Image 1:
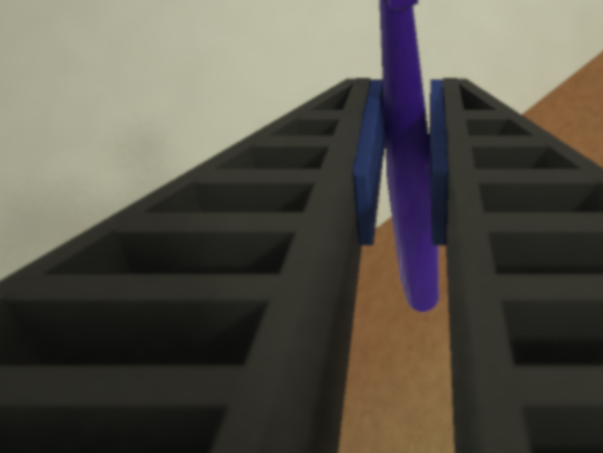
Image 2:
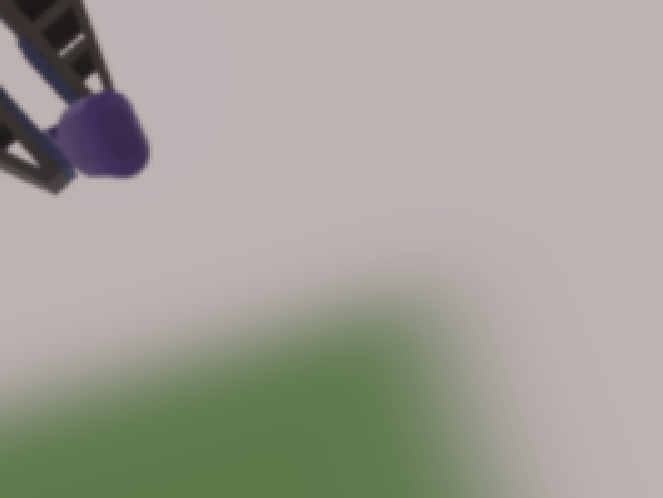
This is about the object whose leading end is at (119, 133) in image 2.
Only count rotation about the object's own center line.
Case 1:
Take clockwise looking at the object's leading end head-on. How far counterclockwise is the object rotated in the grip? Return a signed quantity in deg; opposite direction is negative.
-17
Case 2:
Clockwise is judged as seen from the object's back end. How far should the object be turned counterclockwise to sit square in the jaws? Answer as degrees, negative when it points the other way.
-17
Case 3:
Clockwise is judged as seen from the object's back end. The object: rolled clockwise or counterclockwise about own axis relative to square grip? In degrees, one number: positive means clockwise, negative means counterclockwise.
-17
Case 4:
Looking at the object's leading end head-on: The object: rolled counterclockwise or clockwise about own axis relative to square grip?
Clockwise
